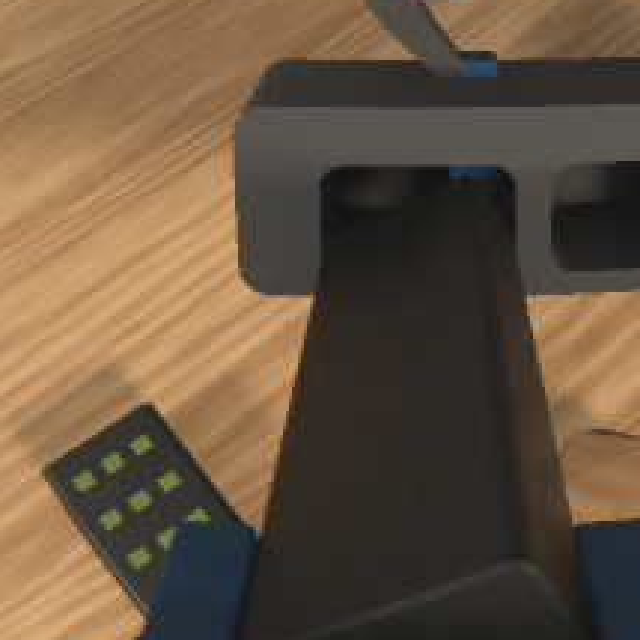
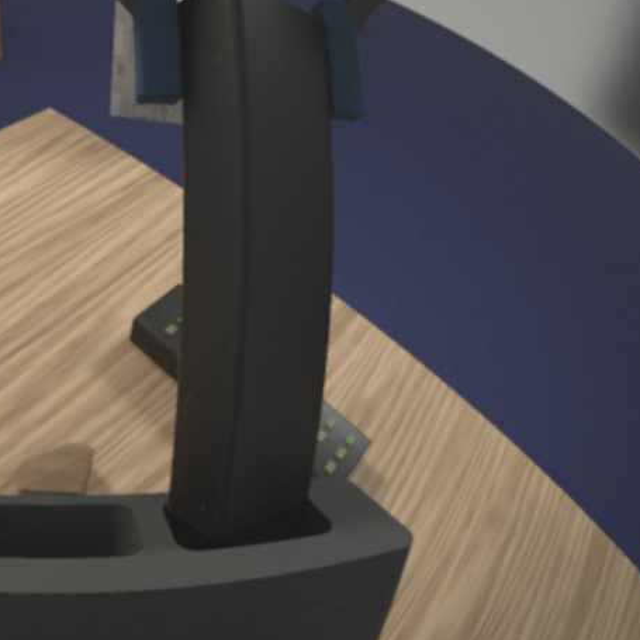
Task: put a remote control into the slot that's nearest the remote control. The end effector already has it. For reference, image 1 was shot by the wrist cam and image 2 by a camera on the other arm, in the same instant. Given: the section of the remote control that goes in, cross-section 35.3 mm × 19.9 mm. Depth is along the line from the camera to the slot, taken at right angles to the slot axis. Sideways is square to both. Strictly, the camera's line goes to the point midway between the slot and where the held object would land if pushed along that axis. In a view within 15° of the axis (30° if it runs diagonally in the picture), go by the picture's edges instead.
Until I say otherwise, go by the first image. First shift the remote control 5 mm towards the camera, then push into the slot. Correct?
Not yet. Turn the remote control 28° clockwise, as seen from its rear end. Then make that move, and guide it straight in.
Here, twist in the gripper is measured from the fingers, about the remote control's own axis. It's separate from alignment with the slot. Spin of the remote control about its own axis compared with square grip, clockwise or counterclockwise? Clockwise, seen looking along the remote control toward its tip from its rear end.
counterclockwise
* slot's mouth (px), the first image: (418, 221)
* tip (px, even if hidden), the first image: (418, 246)
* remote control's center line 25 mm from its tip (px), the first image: (418, 298)
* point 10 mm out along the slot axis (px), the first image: (418, 239)
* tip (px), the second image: (240, 506)
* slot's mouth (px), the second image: (247, 518)
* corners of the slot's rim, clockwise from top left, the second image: (159, 501), (299, 488), (340, 531), (179, 553)
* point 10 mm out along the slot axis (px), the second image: (252, 482)
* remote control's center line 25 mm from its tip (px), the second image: (252, 413)
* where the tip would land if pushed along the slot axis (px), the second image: (240, 508)
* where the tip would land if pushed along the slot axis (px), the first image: (418, 245)
